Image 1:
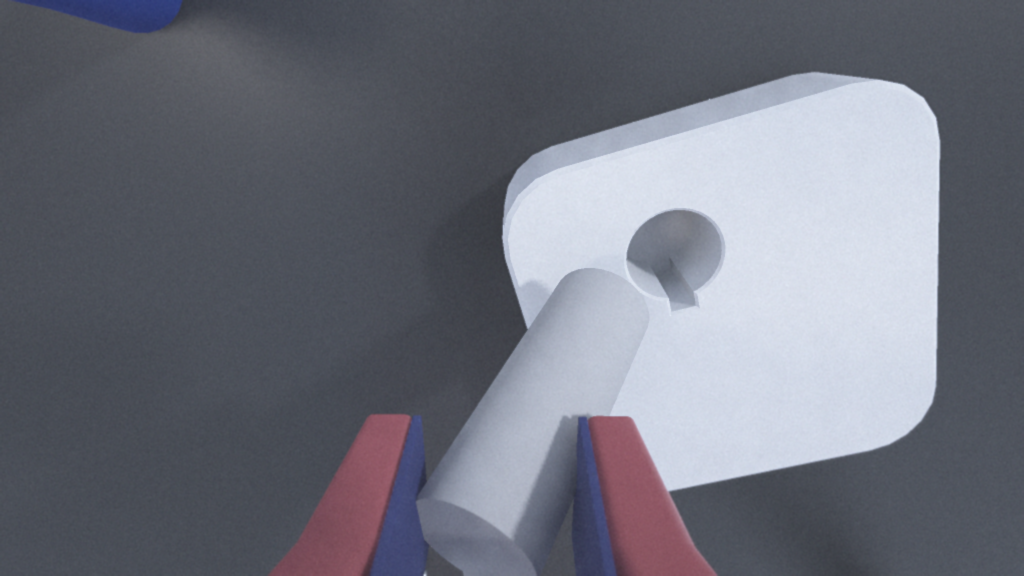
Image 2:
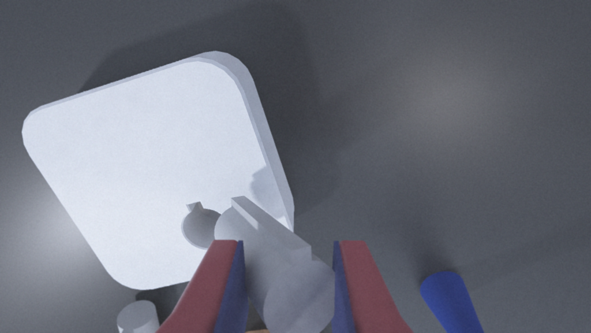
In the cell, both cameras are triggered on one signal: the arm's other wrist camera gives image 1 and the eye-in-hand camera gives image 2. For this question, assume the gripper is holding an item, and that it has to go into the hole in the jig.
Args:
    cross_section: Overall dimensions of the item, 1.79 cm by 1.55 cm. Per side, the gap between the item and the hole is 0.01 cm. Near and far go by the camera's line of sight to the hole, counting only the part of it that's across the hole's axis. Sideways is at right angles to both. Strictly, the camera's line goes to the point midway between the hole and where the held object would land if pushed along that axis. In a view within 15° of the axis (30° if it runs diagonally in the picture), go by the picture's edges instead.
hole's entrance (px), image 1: [674, 256]
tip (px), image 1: [600, 308]
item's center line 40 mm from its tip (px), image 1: [479, 530]
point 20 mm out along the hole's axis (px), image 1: [713, 310]
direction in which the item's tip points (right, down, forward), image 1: [0.45, -0.58, 0.68]
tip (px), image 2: [240, 229]
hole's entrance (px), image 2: [206, 229]
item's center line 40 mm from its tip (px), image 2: [299, 296]
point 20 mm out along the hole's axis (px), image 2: [187, 273]
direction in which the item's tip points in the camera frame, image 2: [-0.41, -0.13, 0.90]
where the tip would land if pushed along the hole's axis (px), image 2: [244, 215]
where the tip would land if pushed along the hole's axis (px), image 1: [594, 287]
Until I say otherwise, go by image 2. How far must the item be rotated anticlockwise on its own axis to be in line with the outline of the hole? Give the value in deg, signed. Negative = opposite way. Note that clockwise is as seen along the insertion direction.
16
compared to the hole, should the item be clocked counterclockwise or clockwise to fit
counterclockwise
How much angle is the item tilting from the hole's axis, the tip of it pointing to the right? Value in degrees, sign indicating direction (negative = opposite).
-18
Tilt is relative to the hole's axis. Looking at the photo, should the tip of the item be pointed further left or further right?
It should be pointed further right.
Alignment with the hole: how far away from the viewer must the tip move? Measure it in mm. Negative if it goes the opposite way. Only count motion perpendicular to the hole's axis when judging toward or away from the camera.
10
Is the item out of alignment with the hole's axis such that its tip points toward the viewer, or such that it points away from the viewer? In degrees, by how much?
away, 24 degrees
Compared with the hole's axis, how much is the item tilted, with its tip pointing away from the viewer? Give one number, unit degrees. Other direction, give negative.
24
